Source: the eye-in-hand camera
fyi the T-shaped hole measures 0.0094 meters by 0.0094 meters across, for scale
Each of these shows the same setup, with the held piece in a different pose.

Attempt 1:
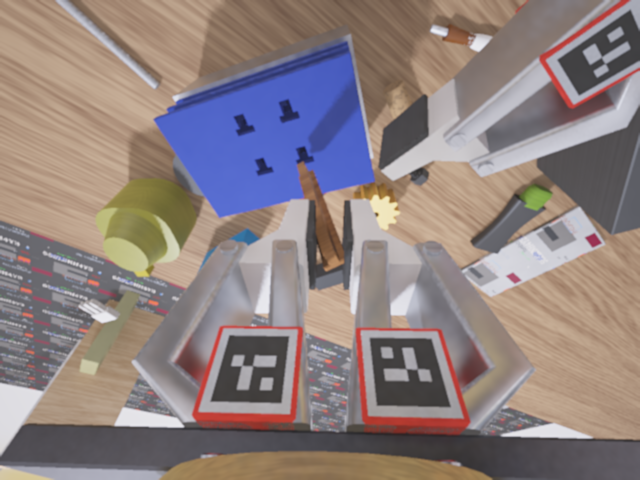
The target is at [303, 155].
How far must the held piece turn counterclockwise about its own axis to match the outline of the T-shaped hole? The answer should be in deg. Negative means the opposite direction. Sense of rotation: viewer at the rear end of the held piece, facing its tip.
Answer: -8

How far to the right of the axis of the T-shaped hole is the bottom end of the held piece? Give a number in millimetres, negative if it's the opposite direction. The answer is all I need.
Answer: 1.2

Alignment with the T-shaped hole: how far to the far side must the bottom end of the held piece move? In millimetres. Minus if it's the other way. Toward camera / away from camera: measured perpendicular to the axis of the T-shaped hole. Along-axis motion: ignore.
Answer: -2.6

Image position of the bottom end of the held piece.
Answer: [303, 169]

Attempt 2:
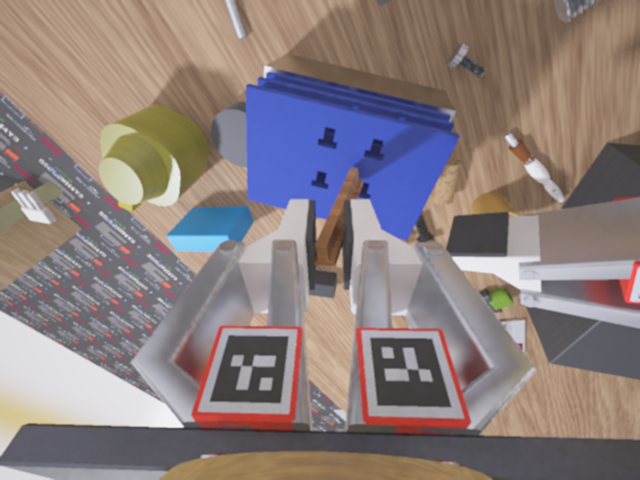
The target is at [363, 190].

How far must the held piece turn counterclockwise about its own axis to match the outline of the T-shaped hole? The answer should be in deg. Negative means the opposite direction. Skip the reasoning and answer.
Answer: -17

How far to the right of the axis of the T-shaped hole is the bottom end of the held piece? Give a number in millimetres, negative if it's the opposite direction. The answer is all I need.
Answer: -5.7

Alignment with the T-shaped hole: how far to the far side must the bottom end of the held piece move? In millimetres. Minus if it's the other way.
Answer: 8.9

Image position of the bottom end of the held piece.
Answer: [354, 175]

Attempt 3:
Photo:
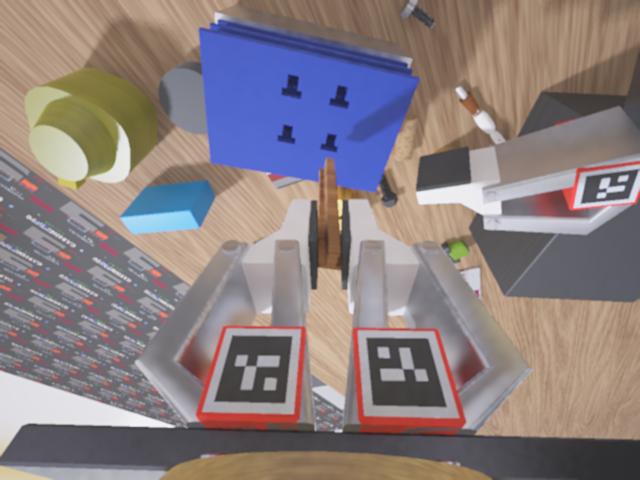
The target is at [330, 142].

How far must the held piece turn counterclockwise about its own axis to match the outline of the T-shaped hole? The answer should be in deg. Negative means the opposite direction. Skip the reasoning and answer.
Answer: 0

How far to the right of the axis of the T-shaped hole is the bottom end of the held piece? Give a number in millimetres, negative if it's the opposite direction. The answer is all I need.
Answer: -0.8

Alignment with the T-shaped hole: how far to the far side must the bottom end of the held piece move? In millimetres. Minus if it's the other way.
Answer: -4.1

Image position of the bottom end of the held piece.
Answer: [328, 165]

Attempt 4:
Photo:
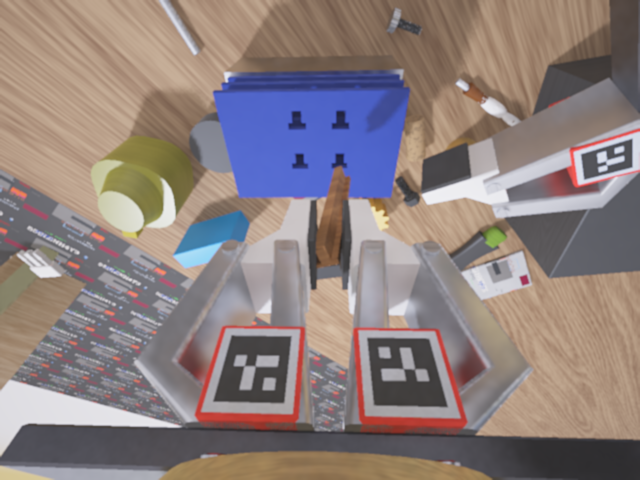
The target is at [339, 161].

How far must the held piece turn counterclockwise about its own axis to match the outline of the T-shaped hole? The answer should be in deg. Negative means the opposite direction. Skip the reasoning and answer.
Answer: -22

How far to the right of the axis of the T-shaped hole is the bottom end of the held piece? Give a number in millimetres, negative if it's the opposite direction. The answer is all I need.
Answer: 0.2

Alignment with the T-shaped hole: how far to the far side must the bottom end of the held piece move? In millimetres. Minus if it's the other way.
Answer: 4.7

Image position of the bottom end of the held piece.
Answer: [340, 174]

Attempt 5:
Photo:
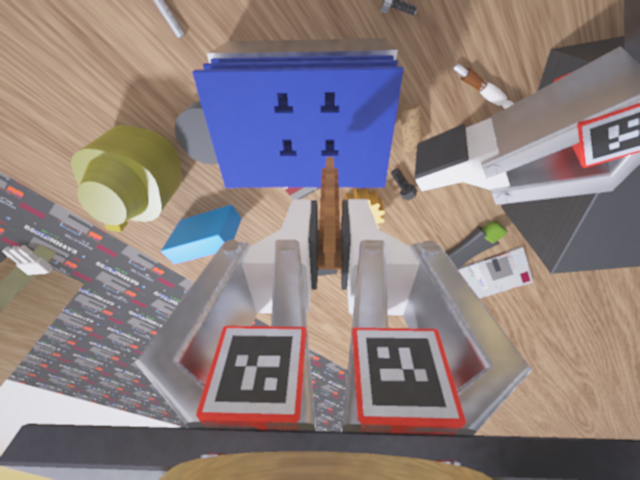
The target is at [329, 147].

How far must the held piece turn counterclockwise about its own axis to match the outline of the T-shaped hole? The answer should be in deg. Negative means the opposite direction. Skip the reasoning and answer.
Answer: 0

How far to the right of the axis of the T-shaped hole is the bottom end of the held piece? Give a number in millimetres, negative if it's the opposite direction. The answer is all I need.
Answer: 0.0

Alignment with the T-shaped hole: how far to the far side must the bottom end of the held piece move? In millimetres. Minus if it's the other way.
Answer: 0.0

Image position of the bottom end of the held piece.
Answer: [329, 164]

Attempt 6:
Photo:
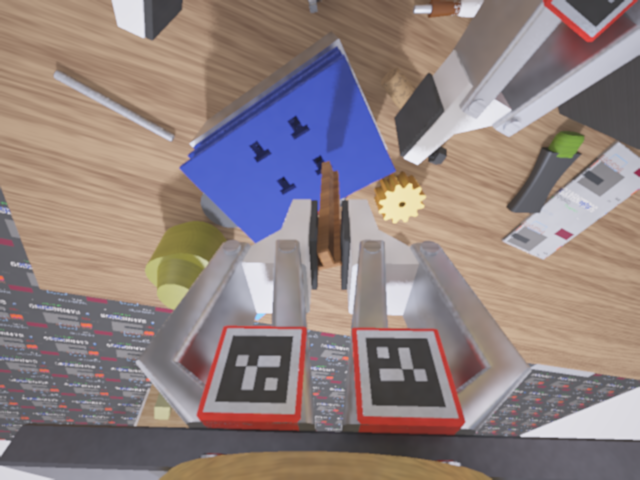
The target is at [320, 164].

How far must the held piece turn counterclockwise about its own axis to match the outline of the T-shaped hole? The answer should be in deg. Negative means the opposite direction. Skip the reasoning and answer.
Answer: 10

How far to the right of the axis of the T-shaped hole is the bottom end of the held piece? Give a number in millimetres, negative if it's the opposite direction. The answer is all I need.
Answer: 3.5

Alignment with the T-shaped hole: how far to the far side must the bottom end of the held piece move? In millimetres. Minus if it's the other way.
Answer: 1.7

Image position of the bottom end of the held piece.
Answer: [328, 168]
